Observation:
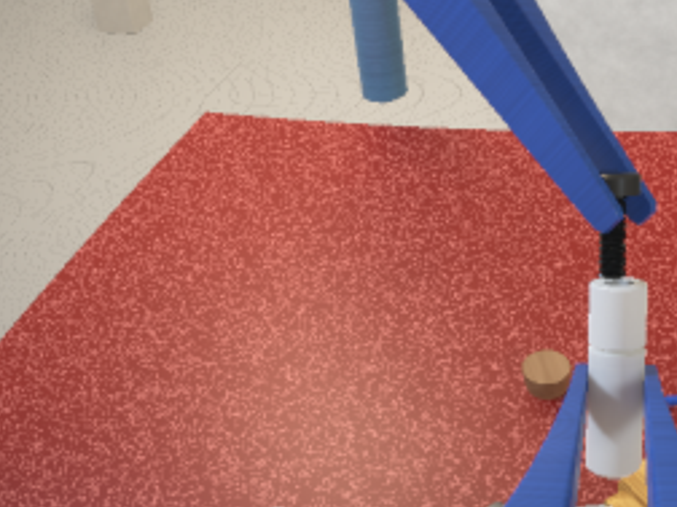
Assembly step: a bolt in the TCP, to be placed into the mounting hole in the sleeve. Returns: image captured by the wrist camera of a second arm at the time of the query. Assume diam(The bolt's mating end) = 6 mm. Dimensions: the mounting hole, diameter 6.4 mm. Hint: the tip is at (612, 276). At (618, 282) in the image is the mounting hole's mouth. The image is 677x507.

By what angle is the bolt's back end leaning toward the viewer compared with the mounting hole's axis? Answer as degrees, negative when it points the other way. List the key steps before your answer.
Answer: If it were straight, the bolt would be seen about 78° from end-on
It's seen about 78° from end-on
Its back end leans 78 - 78 = 0°
So: 0

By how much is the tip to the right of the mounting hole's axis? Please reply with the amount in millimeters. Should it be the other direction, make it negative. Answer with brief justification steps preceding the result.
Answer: Tip at (612, 276), mounting hole at (618, 282)
Gap along the axis ≈ 1.6 mm
Pushed straight in, it lands at (611, 283)
Its miss has a component of 6.8 px to the left
Scale that way ≈ 4.8 px/mm
Offset = 6.8 / 4.8 = 1.4 mm
So: -1.4
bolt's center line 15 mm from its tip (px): (613, 206)
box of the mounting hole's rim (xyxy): [603, 279, 633, 285]
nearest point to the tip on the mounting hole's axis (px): (618, 275)
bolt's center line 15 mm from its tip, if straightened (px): (613, 206)
